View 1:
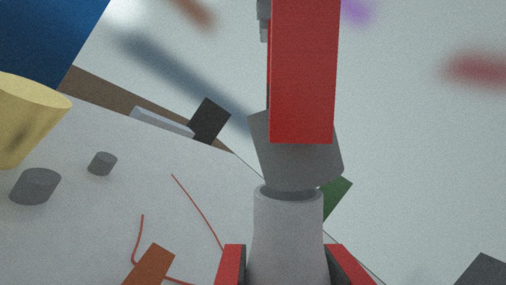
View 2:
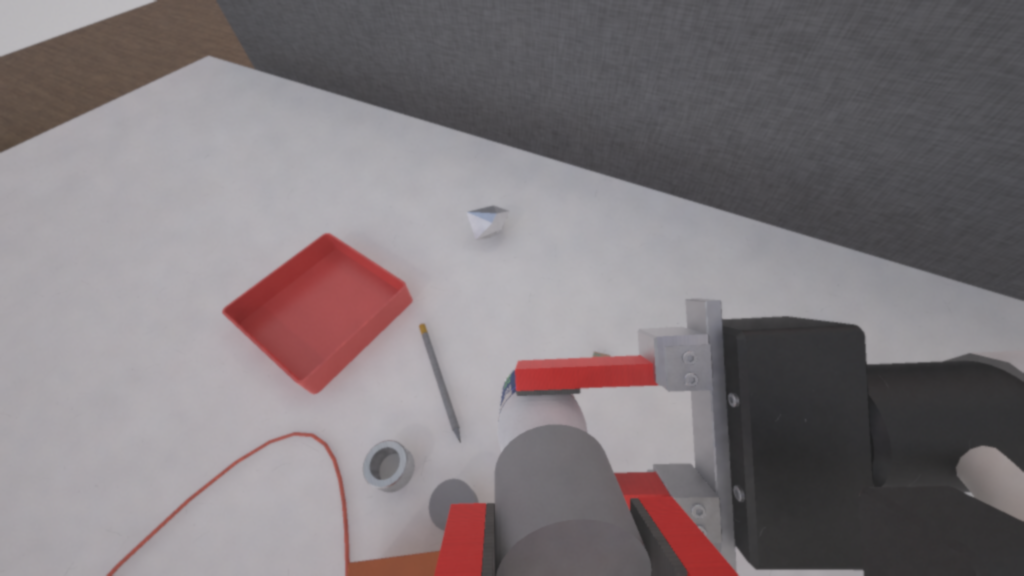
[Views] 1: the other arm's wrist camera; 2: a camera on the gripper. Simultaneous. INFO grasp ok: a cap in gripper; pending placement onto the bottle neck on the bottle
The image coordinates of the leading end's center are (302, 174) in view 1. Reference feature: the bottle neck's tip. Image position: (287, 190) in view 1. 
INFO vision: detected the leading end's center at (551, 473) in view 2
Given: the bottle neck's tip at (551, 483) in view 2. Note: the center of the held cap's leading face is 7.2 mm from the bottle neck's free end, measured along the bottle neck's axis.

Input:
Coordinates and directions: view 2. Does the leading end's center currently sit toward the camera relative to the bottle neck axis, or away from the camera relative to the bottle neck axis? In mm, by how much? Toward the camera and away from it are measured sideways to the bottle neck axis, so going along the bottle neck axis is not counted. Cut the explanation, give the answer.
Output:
toward, 6.8 mm
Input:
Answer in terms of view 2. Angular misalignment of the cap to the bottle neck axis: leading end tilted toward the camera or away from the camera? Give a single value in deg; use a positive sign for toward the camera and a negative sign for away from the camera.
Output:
+16
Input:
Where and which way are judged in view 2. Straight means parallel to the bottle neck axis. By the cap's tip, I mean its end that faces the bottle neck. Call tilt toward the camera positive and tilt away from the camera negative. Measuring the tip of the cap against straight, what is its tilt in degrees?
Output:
+16°
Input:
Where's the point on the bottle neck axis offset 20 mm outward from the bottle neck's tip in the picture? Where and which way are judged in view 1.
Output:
(287, 145)
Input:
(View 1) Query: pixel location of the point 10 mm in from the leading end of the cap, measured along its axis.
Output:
(296, 152)
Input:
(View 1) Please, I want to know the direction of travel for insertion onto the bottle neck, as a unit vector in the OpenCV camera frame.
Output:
[0.01, 1.00, 0.07]
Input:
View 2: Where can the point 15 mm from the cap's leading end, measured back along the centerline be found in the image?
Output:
(560, 516)
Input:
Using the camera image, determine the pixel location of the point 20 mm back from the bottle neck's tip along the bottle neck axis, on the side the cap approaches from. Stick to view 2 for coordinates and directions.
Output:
(559, 523)
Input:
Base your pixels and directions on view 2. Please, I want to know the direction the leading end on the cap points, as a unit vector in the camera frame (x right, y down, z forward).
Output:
[-0.05, -0.27, 0.96]
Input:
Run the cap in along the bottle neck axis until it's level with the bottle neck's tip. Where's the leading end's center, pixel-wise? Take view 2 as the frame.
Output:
(549, 461)
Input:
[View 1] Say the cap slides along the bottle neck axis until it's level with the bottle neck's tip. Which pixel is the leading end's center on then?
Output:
(302, 190)
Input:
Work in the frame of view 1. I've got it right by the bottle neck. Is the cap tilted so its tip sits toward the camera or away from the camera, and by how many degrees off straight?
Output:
Tip away from the camera, 6°
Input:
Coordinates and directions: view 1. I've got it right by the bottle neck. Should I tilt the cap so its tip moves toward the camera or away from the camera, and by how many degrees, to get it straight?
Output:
Tip toward the camera, 6°
